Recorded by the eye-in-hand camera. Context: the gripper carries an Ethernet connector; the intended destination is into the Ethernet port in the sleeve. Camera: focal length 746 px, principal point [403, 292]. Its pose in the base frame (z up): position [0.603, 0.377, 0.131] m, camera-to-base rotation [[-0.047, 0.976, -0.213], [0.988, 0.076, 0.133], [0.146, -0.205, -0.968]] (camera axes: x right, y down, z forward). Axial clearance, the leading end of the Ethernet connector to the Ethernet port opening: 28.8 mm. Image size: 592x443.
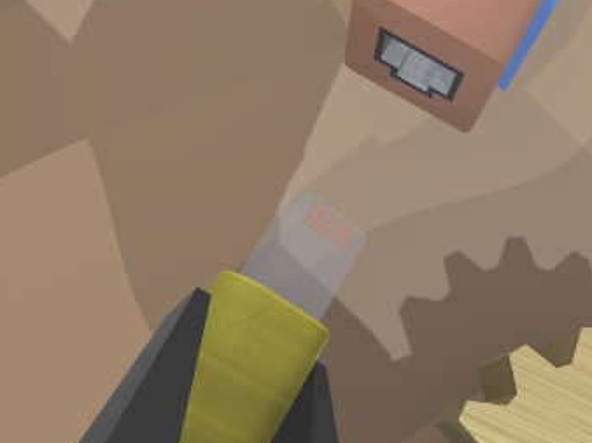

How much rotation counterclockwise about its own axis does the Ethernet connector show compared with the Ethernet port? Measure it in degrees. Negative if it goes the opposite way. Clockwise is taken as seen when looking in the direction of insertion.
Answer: -27

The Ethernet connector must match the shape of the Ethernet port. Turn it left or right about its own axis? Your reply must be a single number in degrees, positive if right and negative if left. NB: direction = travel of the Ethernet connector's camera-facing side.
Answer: -27

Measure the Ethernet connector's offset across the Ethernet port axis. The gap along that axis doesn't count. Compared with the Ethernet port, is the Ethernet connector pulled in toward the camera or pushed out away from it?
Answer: Pulled in

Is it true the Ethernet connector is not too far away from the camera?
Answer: Yes

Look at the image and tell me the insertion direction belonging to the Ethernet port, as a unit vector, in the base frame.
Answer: [-0.91, 0.42, 0.00]

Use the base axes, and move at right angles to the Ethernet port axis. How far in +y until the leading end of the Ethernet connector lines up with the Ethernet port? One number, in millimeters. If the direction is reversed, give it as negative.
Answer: 0

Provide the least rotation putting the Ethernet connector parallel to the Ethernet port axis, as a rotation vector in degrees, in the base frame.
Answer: [0, -1, 0]

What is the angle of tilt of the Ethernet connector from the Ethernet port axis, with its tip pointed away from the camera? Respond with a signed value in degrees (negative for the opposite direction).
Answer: -1
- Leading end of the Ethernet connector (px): [328, 214]
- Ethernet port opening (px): [417, 65]
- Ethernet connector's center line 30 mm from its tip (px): [221, 395]
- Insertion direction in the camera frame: [0.46, -0.85, 0.25]
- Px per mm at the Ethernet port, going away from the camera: 3.3
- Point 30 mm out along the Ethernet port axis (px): [324, 223]
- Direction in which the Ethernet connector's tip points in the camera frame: [0.46, -0.85, 0.23]
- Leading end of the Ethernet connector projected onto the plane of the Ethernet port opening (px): [417, 62]
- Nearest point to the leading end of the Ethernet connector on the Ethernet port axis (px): [328, 216]
